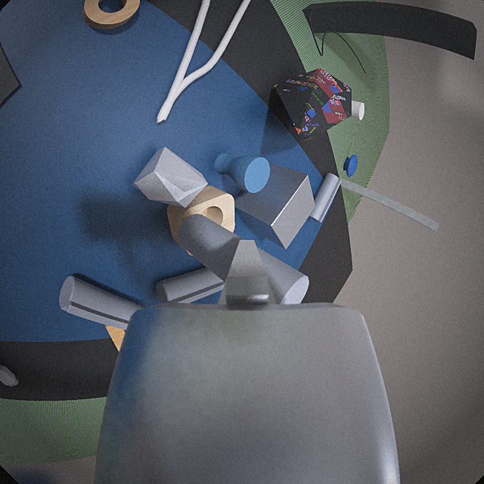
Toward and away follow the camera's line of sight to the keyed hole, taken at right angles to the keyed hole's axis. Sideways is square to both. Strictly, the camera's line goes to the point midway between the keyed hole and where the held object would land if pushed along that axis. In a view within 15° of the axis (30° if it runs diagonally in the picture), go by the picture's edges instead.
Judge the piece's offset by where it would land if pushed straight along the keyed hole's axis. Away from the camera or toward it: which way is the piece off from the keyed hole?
toward

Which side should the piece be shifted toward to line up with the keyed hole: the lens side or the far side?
the far side

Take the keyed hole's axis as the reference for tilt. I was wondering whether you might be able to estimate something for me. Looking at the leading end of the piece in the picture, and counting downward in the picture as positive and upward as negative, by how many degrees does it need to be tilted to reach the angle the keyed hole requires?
-2°

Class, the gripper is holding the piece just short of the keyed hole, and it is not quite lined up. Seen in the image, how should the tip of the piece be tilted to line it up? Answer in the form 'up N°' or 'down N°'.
up 2°

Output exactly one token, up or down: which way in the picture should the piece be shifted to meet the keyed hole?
up

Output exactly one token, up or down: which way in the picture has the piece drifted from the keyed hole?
down

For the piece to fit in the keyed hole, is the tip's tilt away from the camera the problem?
Yes

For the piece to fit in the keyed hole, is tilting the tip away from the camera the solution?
No
